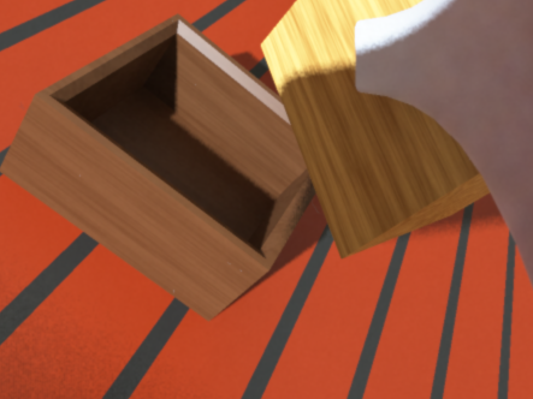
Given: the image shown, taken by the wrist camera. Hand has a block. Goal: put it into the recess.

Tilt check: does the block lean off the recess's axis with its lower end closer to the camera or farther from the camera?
farther

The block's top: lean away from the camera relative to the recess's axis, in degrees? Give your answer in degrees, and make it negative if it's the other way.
-5

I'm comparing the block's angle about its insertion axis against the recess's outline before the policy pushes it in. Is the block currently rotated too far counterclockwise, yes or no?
No.

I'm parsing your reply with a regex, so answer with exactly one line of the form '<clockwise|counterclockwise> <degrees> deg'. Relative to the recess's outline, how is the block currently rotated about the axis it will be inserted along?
clockwise 36 deg

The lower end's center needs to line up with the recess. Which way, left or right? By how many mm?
24.1 mm left
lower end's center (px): (358, 133)
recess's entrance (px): (218, 126)
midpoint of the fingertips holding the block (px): (443, 56)
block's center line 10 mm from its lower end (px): (385, 111)
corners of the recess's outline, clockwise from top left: (67, 96), (180, 27), (327, 148), (264, 246)
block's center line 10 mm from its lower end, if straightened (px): (386, 107)
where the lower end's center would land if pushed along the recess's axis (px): (301, 188)
